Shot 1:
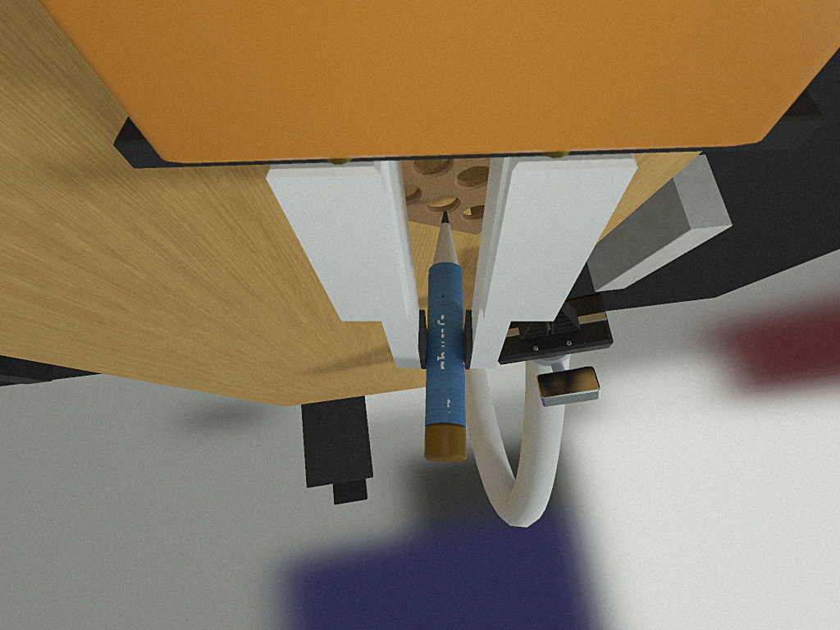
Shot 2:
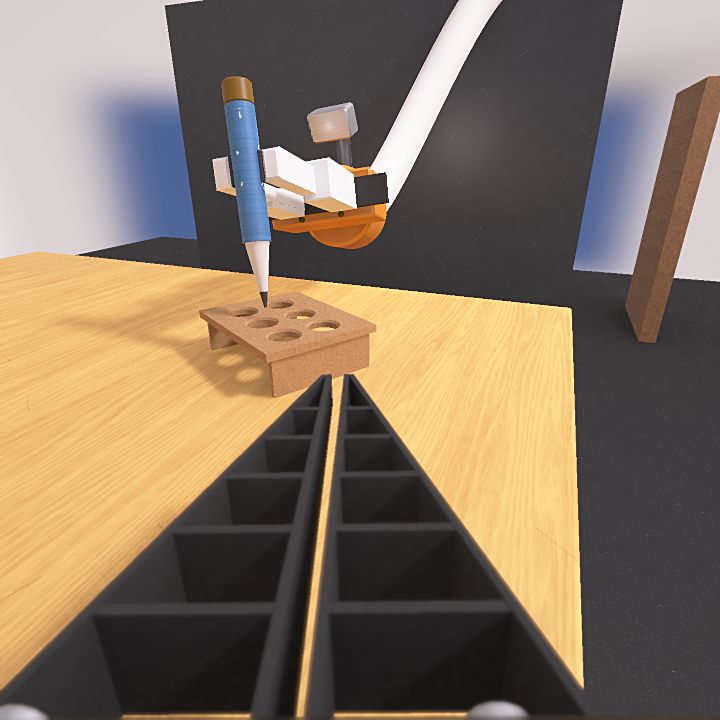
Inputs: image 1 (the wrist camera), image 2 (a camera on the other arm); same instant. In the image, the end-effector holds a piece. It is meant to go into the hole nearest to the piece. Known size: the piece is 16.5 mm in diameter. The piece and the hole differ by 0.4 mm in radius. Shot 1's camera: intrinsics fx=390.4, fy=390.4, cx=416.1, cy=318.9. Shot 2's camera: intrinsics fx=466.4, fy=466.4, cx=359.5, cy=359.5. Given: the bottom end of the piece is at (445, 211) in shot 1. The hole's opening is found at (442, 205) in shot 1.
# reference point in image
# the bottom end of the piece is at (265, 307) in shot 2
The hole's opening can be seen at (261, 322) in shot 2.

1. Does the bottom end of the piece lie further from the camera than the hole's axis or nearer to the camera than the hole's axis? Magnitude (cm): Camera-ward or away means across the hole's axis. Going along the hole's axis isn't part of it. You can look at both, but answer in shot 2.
0.54 cm further
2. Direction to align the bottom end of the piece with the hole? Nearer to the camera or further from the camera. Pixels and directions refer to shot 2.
nearer
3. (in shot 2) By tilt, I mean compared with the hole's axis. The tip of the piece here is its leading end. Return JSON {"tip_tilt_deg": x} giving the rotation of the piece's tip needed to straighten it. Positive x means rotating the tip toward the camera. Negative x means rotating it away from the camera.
{"tip_tilt_deg": -16}
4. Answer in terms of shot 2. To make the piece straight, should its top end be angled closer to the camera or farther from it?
It should be angled closer to the camera.
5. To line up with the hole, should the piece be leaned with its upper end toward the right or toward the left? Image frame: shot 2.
Its upper end should be leaned toward the right.
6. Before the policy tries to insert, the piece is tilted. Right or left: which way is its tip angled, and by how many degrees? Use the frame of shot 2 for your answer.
Right, 2 degrees
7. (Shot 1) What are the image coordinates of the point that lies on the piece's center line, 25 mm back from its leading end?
(445, 250)
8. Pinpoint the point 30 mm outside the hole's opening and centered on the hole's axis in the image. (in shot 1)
(451, 255)
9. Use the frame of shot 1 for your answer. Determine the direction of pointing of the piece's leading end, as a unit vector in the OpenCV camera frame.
[0.03, -0.89, 0.45]
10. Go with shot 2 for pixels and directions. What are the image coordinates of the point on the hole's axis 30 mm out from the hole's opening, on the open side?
(257, 272)
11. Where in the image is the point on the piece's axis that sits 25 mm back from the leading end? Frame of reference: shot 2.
(260, 265)
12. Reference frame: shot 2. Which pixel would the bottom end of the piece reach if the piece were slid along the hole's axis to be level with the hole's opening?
(266, 319)
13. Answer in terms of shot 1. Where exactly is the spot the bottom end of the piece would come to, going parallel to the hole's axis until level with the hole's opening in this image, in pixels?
(443, 199)
